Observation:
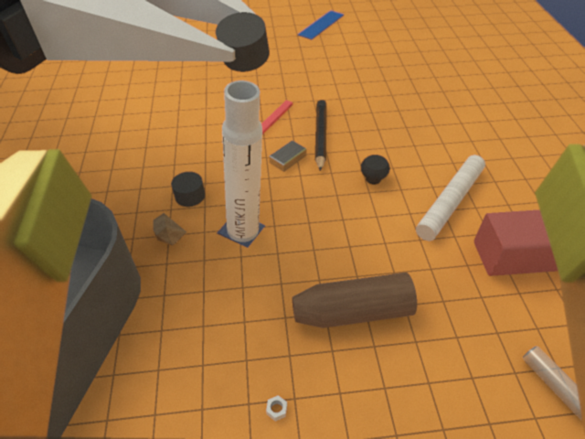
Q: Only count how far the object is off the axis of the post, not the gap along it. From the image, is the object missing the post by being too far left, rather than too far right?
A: No

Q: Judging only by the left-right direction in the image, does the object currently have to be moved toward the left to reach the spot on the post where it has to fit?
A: Yes

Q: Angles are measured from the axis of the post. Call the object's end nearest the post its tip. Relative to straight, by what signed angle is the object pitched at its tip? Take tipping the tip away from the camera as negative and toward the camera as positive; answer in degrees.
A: -10°

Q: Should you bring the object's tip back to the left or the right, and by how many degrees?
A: The left, 10°

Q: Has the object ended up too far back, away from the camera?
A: No

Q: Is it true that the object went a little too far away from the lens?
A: No

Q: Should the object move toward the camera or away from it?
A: away
